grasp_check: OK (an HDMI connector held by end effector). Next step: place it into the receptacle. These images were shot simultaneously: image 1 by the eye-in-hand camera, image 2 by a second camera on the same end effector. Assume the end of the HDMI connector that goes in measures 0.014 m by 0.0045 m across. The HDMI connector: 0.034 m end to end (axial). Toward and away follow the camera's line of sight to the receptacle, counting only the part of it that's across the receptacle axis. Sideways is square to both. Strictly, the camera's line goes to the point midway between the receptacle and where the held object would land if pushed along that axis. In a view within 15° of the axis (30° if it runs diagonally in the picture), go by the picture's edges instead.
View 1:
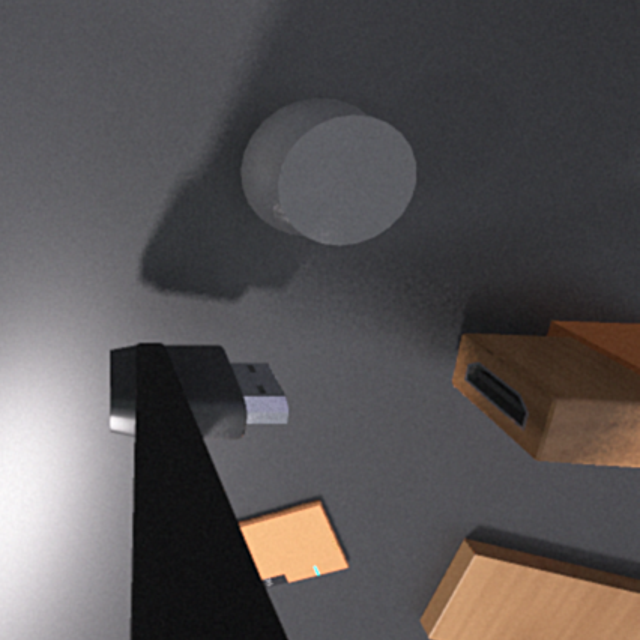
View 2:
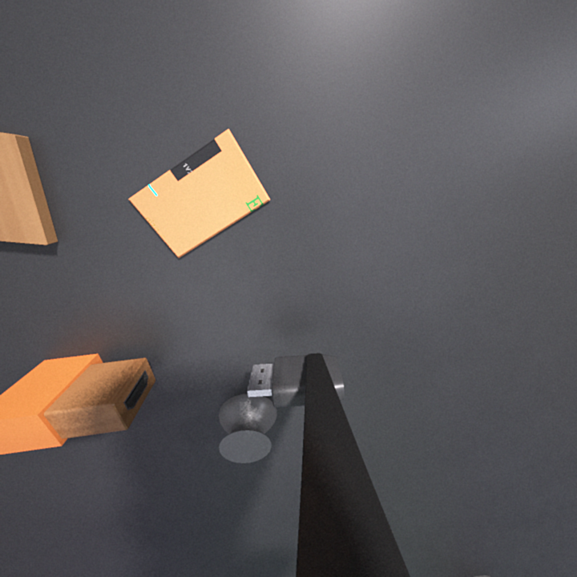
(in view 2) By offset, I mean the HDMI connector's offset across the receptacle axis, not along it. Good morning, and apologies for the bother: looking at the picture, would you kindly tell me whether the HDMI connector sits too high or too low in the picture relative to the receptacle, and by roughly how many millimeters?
Too low, by 2.1 mm
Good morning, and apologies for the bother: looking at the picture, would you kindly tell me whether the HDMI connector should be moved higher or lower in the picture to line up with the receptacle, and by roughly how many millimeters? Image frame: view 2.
Higher, by 2.1 mm
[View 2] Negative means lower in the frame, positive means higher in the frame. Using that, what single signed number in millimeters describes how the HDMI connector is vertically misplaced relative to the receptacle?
-2.1 mm
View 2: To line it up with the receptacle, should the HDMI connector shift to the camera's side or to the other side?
the other side
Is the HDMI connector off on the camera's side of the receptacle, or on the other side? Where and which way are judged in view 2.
the camera's side
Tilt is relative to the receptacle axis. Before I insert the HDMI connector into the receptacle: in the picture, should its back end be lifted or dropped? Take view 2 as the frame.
Lifted
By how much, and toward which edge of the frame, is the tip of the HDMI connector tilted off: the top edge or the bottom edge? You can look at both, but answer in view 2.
4° toward the top edge
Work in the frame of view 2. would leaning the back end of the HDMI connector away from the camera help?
yes
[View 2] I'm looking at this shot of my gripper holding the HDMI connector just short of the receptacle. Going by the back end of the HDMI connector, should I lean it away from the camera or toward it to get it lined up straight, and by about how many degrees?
Away from the camera, 3°
